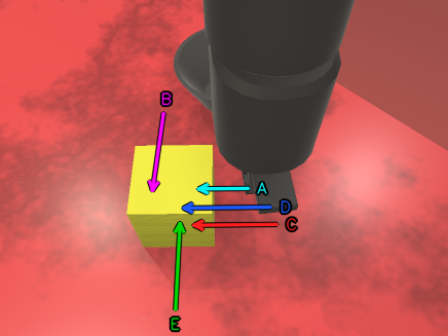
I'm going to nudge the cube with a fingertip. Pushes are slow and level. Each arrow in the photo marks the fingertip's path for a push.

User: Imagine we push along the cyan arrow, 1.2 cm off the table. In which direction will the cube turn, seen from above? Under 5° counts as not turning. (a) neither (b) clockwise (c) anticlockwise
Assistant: c
